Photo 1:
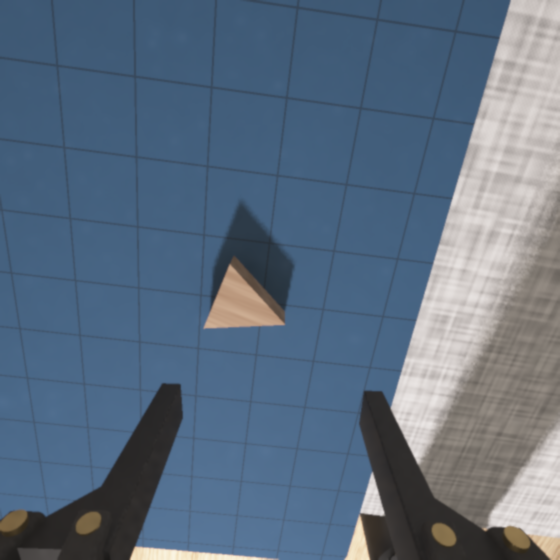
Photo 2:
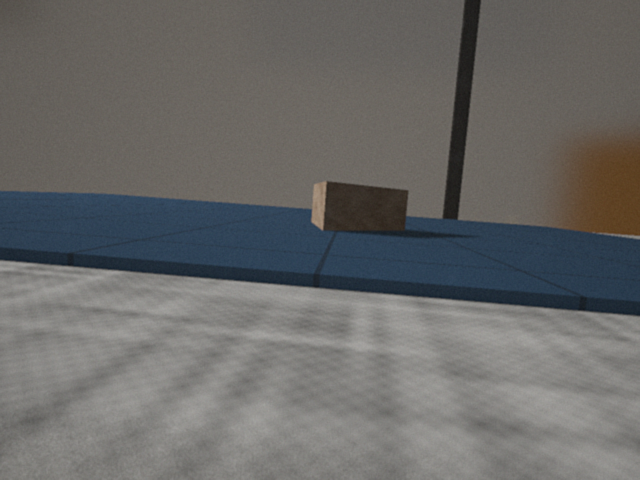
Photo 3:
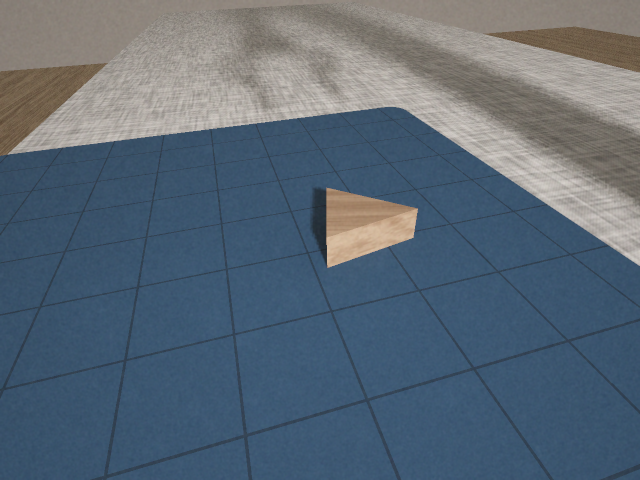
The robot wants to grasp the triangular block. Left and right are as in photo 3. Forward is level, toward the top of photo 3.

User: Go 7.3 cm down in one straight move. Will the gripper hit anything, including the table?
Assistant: No
